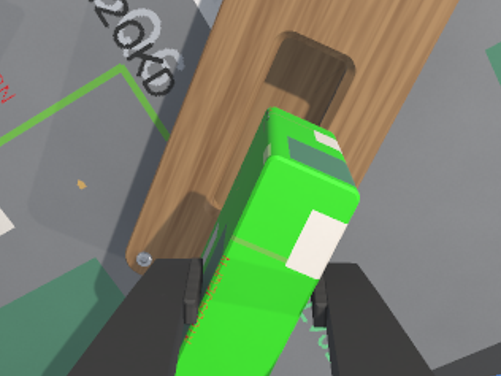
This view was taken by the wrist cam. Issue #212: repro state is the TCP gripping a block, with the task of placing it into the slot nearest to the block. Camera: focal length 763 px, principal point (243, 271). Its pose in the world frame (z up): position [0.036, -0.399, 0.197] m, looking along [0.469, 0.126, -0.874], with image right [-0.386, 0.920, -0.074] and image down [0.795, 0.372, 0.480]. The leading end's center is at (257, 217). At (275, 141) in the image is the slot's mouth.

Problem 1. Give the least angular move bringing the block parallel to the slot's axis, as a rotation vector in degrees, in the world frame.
[0, 8, 0]
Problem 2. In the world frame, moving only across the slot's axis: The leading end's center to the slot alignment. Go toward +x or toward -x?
-x
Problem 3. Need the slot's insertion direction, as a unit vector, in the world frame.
[0.00, 0.00, -1.00]
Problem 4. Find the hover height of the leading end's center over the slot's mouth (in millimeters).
29.2
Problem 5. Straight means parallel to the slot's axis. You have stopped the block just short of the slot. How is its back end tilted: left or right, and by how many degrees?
Right, 2°
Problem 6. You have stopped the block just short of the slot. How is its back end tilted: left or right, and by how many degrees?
Right, 2°
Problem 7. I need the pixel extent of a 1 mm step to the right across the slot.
4.1
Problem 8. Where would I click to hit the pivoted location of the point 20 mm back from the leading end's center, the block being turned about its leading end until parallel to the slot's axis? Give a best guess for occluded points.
(251, 261)
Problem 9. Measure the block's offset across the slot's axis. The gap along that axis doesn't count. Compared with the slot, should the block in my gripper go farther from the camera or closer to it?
It should go closer to the camera.
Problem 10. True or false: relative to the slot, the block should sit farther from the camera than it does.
False
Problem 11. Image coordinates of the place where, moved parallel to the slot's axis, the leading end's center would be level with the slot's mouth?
(264, 168)
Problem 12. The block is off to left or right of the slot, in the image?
Left
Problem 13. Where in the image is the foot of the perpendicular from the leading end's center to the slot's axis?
(270, 187)
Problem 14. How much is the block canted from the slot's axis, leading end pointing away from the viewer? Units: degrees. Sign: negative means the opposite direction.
+7
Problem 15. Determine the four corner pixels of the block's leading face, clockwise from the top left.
(270, 106), (334, 135), (246, 316), (186, 292)
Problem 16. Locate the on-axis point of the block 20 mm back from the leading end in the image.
(256, 249)
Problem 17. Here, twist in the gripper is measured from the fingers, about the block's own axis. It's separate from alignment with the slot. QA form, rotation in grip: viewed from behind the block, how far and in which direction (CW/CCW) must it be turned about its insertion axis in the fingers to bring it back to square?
23° CCW
